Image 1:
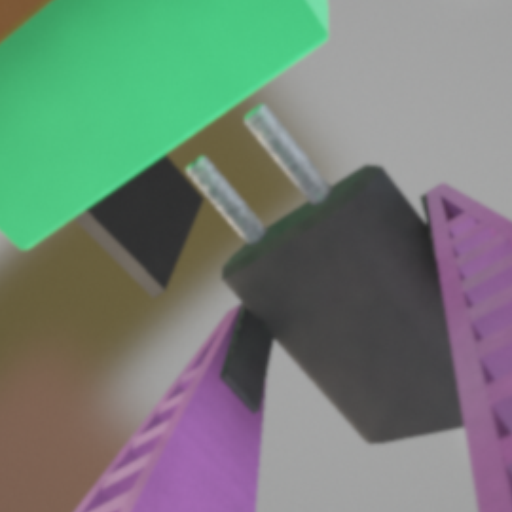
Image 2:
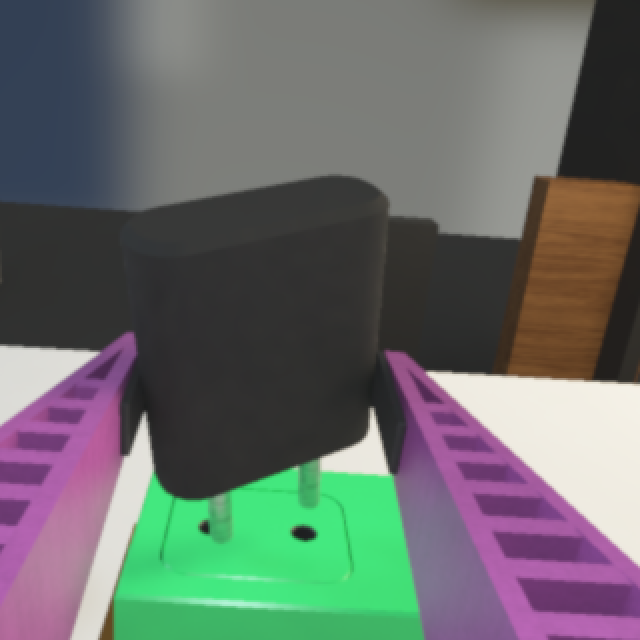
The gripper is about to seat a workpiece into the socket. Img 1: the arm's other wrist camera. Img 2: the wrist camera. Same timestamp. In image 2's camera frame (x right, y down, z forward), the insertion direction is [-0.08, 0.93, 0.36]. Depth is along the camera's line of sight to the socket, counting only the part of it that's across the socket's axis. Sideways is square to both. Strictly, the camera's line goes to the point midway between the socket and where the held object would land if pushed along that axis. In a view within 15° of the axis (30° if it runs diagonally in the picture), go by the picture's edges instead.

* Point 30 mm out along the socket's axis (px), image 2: (269, 398)
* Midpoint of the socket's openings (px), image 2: (257, 529)
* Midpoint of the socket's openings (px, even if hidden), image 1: (209, 97)
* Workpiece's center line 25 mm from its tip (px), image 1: (314, 249)
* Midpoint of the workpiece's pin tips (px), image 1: (221, 137)

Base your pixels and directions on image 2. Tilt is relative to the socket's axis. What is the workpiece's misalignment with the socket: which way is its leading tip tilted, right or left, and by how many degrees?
Right, 4.4 degrees

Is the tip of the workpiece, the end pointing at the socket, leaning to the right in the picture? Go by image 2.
Yes
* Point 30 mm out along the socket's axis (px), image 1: (310, 225)

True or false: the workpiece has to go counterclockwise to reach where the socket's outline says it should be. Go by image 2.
False.

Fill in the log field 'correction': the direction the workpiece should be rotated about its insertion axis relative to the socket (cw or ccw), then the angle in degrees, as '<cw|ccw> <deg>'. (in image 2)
cw 27.2

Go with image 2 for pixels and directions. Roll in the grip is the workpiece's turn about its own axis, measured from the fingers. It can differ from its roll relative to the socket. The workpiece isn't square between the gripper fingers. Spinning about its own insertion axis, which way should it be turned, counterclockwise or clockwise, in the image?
clockwise

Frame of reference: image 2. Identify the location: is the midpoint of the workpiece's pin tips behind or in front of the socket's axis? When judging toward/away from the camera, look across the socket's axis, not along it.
In front

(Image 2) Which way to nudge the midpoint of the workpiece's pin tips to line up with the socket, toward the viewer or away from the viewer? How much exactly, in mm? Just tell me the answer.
Away, 4.4 mm
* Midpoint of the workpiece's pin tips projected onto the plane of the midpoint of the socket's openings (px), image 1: (198, 109)
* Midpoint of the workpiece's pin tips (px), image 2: (266, 519)

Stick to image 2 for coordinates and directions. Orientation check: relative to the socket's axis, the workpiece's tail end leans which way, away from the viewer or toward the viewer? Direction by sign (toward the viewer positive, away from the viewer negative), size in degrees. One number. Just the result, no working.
12.0

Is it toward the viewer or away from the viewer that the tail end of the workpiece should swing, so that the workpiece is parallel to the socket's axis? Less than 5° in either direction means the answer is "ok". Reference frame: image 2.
Away
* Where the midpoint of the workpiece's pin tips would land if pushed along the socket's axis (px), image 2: (264, 544)
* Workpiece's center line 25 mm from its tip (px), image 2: (264, 420)
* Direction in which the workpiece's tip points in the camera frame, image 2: [0.01, 0.84, 0.54]

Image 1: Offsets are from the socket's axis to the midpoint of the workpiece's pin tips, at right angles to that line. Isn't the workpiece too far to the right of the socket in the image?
No
